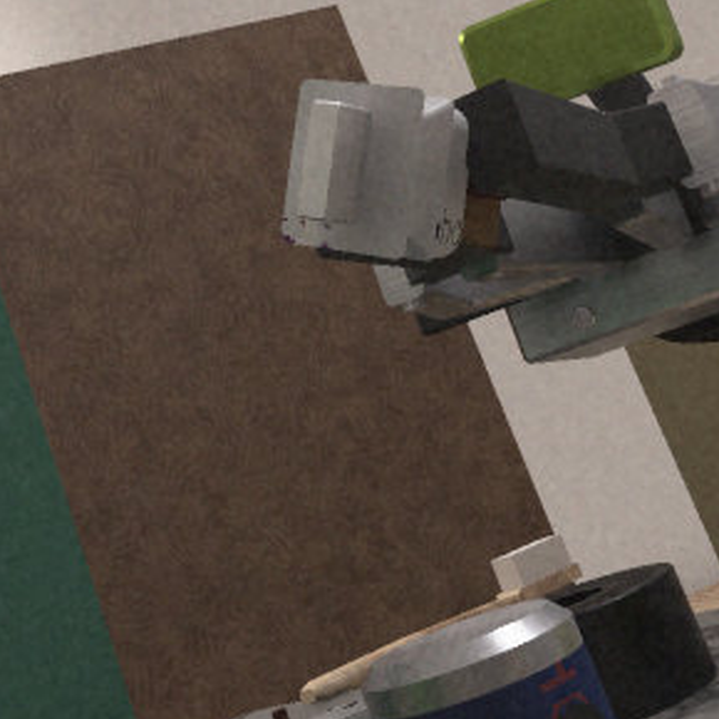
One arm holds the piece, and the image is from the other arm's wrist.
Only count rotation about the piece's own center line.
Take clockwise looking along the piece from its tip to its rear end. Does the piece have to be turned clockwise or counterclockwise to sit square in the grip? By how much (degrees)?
29° counterclockwise
